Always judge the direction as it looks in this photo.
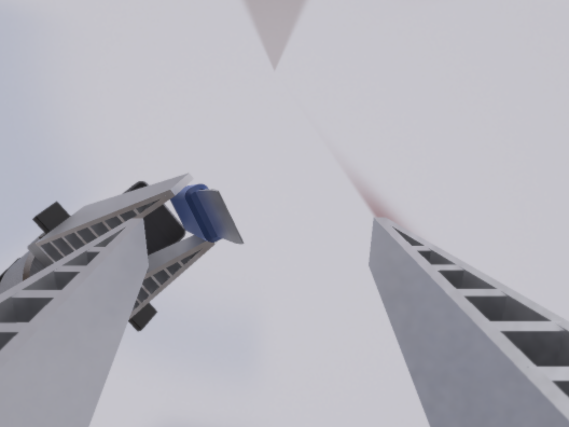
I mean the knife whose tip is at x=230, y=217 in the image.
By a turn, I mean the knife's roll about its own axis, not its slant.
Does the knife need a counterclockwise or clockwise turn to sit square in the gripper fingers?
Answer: Counterclockwise
